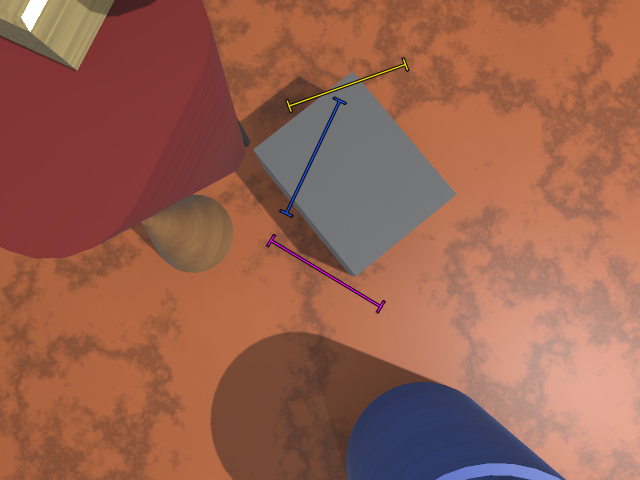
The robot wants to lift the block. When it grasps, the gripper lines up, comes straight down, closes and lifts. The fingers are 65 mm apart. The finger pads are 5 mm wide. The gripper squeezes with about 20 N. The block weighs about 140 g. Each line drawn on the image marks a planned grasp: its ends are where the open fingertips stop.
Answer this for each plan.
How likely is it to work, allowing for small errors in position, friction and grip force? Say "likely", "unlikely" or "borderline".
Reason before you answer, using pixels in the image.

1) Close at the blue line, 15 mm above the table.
Open fingertips: (286, 213) and (339, 100)
Way in: a finger hits the block at (346, 83).
Answer: unlikely
